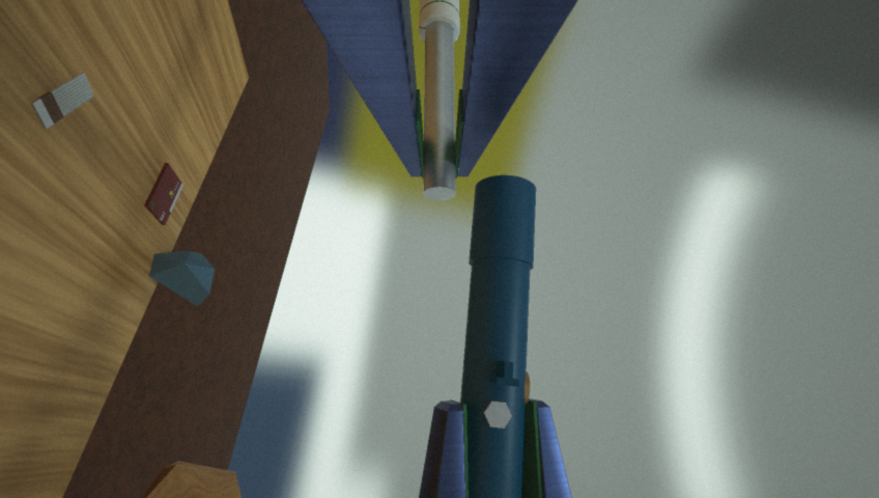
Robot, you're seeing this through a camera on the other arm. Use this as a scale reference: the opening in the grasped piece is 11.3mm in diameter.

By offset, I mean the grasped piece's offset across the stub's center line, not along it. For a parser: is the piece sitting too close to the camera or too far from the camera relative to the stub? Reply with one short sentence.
It is too close to the camera.
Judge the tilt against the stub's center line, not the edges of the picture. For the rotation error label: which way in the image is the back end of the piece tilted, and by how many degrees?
Left, 6°
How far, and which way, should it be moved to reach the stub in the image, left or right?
20 mm left
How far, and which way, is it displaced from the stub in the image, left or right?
20 mm right
